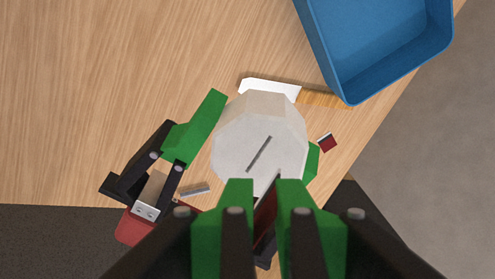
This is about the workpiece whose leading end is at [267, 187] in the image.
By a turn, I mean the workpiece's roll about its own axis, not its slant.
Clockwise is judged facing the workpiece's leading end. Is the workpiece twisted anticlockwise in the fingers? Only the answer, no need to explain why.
yes
